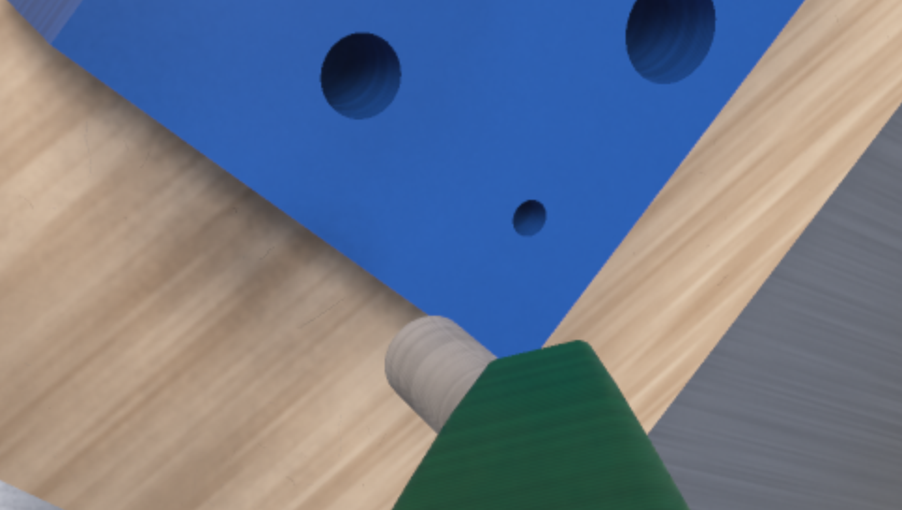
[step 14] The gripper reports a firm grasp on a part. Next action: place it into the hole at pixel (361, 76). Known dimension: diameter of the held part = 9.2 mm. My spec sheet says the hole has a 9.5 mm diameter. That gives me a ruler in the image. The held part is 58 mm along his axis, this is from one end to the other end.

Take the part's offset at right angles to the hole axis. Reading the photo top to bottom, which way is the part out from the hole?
Toward the bottom
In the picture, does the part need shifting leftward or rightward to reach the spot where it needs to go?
It needs shifting rightward.
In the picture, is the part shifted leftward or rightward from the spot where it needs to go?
It's shifted leftward.
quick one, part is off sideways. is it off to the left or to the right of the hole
to the left
